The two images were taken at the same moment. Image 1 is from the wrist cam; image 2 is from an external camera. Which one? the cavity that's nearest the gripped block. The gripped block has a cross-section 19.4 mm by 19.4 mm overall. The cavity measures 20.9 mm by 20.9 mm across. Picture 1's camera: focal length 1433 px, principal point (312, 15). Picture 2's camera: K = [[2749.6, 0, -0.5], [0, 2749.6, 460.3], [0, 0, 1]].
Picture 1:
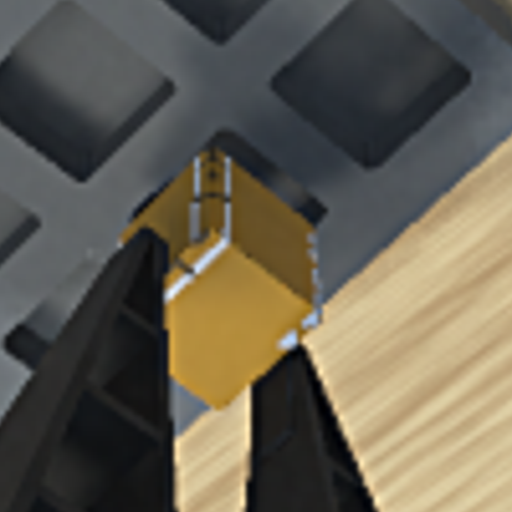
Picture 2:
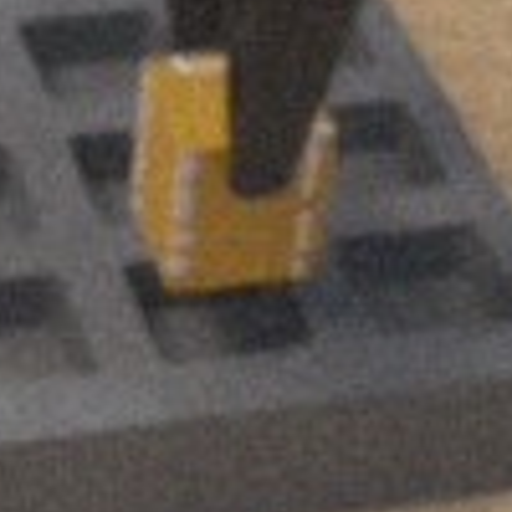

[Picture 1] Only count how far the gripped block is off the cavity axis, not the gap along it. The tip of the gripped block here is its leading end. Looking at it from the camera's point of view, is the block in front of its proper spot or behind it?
front
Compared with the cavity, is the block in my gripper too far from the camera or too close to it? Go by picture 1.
It's too close to the camera.
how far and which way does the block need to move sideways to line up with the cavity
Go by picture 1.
1.7 mm right
